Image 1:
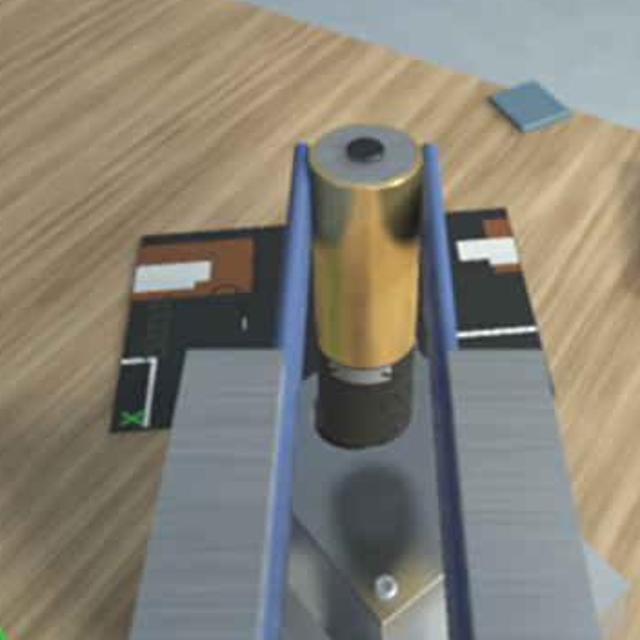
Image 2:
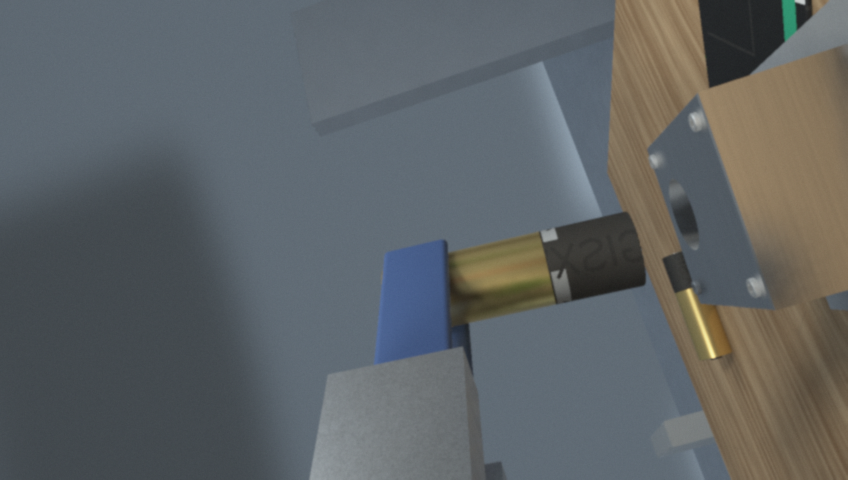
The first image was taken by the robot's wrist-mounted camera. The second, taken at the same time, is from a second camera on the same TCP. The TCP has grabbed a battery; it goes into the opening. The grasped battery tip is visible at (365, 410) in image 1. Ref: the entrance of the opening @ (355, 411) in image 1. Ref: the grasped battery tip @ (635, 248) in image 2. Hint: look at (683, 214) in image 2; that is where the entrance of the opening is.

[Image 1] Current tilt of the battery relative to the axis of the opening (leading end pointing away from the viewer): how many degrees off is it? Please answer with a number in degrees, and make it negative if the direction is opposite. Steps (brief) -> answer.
Leading end at (365, 410)
50 mm back along its center line: (365, 236)
If it were straight, that would be at (353, 248)
The difference has a component of 11.4 px away from the viewer
At about 3.6 px/mm, that's 11.4 / 3.6 = 3.2 mm
Its rear end leans asin(3.2 / 50) = 4° that way, so its leading end points toward the viewer
Final answer: -4
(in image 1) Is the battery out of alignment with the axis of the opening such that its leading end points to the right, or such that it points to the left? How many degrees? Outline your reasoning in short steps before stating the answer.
Leading end at (365, 410)
50 mm back along its center line: (365, 236)
If it were straight, that would be at (353, 248)
The difference has a component of 12.8 px to the right
At about 5.15 px/mm, that's 12.8 / 5.15 = 2.5 mm
Its rear end leans asin(2.5 / 50) = 3° that way, so its leading end points to the left
Final answer: Left, 3°
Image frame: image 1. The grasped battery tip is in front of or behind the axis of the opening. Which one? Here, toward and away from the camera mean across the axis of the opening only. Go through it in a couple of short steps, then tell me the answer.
Image 1: leading end at (365, 410), opening at (355, 411)
Image 2: leading end at (635, 248), opening at (683, 214)
Let g be the gap along the axis, d the offset away from image 1's camera, and s the offset to the right in image 1
s ≈ 2.4 mm
In image 1 it looks 0.1 mm out along the axis: 0.6 g + 0.8 d - 0.01 s = 0.1
In image 2 it looks 14.3 mm out along the axis: 0.97 g + 0.21 d - 0.13 s = 14.3
Solving: g = 17.9 mm, d = -13.3 mm
Final answer: In front
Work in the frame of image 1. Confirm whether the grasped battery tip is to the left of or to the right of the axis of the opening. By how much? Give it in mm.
Right, 2.4 mm
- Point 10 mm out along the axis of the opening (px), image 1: (352, 385)
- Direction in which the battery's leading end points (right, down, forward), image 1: [0.00, 0.84, 0.55]
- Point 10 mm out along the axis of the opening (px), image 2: (649, 224)
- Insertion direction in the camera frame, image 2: [0.95, -0.30, -0.11]
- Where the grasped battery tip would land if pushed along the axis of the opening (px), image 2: (701, 228)
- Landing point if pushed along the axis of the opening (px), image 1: (368, 458)
